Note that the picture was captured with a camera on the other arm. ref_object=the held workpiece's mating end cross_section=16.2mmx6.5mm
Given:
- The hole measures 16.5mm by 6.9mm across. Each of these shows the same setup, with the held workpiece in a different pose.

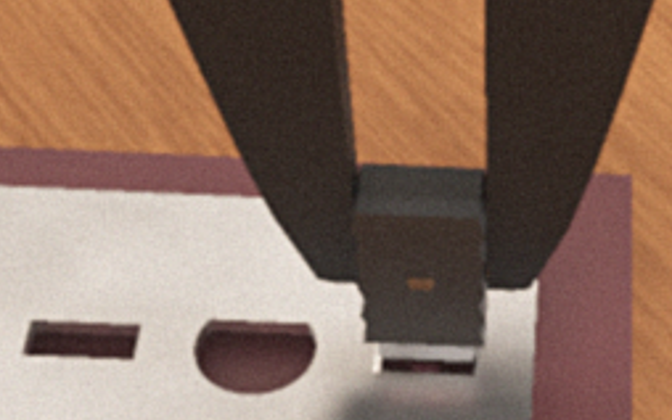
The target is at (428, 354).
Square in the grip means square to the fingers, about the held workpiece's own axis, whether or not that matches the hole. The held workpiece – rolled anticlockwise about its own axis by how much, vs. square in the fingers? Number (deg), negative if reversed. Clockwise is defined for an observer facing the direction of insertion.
0
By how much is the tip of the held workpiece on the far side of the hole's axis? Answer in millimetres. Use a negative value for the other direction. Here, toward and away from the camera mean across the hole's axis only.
0.0
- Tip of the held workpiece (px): (427, 345)

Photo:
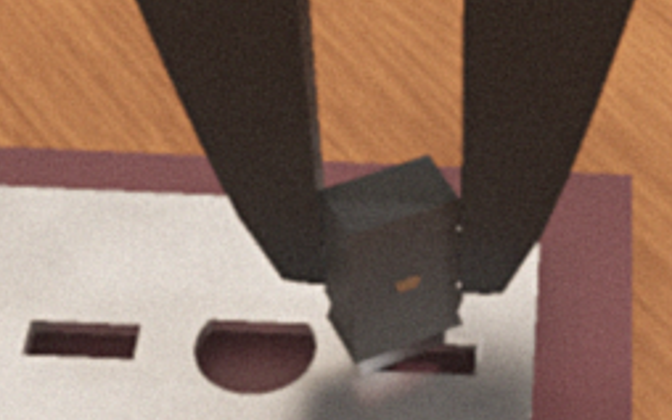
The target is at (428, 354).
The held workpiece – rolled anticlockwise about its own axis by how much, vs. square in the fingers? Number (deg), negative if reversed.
30
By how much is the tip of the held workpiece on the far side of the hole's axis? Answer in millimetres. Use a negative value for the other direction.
1.9
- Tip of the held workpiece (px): (395, 346)

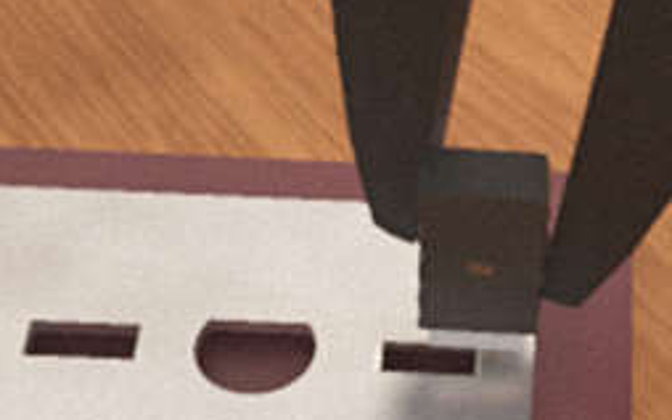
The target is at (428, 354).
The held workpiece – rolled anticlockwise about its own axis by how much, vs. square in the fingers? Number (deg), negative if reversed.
20
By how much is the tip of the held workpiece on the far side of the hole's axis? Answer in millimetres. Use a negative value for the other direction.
0.8
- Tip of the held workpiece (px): (477, 334)

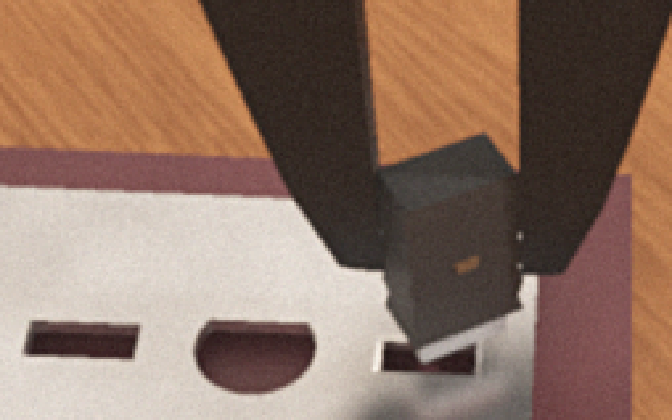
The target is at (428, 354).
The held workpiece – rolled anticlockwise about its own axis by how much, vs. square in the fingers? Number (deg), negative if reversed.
30
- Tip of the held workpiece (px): (455, 334)

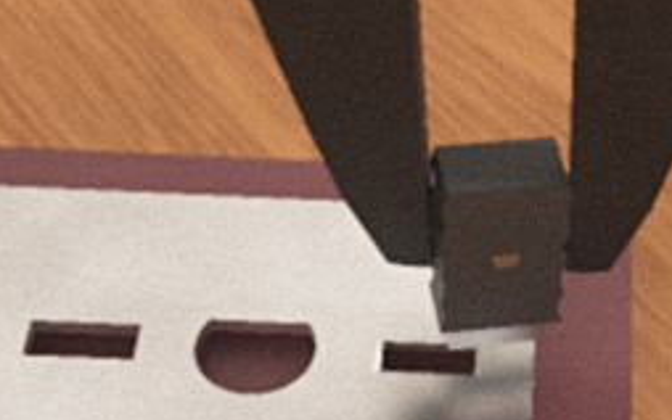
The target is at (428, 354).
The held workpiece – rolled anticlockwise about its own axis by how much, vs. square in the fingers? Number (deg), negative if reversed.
13
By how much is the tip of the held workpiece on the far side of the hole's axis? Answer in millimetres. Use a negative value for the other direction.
-0.7
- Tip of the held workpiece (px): (492, 331)

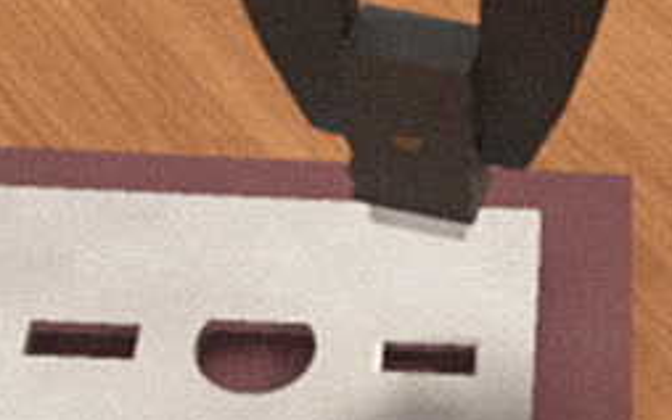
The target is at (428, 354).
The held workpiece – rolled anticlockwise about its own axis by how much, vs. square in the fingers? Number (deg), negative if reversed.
-1
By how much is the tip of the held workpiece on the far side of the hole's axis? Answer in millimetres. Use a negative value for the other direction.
8.3
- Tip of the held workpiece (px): (423, 218)

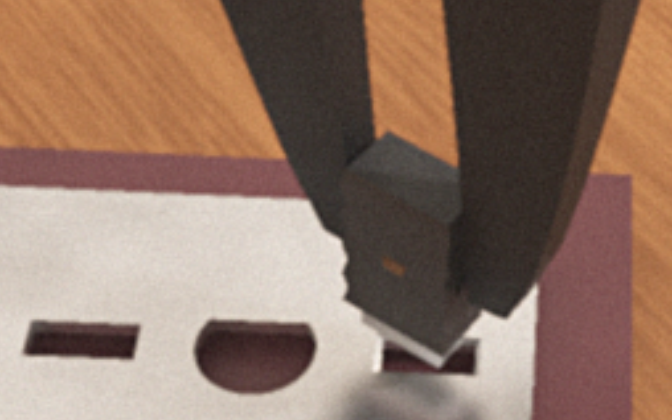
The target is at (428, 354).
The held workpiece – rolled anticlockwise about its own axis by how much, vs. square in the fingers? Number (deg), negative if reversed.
0
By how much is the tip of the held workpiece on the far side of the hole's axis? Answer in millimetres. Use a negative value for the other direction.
-0.6
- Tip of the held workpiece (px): (411, 334)

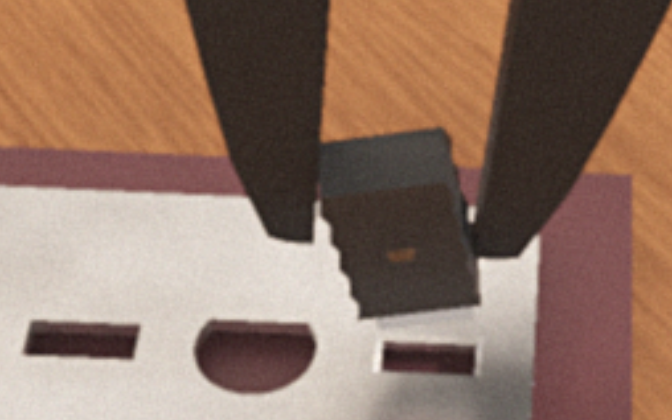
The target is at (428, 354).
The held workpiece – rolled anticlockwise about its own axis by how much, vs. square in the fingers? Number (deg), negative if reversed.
1
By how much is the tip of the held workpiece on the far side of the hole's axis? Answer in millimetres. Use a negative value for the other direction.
0.0
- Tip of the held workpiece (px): (425, 309)
